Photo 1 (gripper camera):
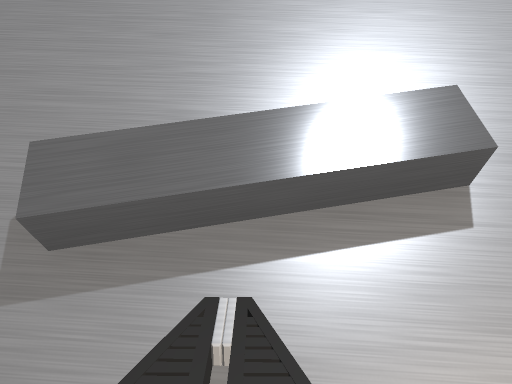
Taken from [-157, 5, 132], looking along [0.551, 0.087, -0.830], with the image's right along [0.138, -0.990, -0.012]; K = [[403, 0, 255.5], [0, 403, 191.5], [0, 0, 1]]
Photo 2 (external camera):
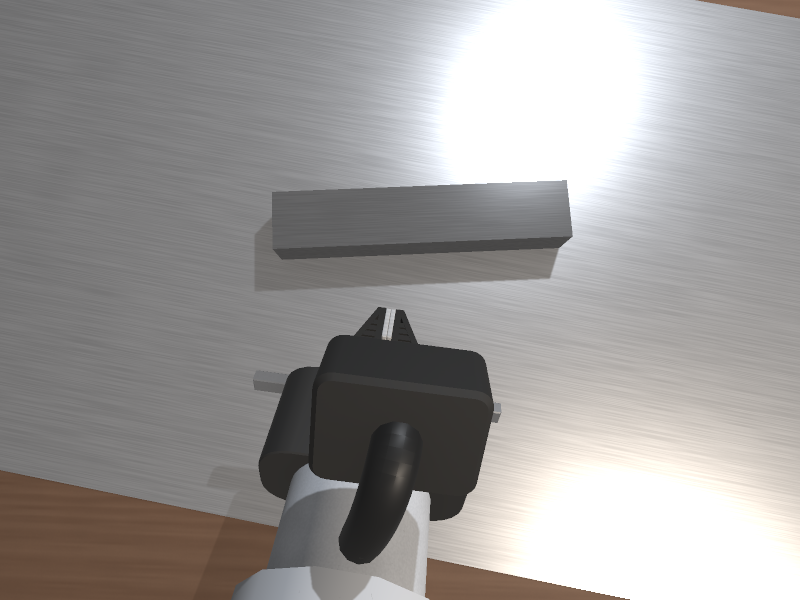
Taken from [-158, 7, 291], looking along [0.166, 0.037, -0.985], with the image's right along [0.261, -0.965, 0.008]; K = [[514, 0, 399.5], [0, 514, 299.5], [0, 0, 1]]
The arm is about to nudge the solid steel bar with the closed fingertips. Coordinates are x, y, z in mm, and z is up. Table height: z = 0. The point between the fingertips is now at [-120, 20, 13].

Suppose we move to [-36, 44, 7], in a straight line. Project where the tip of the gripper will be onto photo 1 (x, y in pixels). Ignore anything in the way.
[209, 113]

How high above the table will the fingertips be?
7 mm

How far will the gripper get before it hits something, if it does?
About 34 mm
